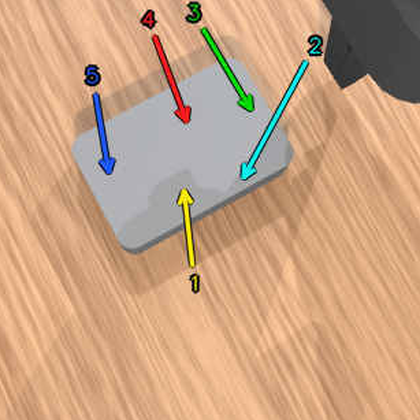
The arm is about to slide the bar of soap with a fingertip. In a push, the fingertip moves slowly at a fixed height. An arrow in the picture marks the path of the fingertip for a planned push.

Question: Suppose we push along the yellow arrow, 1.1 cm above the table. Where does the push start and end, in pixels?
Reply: From [192, 265] to [184, 191]

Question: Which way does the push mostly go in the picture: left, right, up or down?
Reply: up

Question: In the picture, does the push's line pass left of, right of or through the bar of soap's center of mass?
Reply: Through it

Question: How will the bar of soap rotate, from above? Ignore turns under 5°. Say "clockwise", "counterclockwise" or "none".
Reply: none
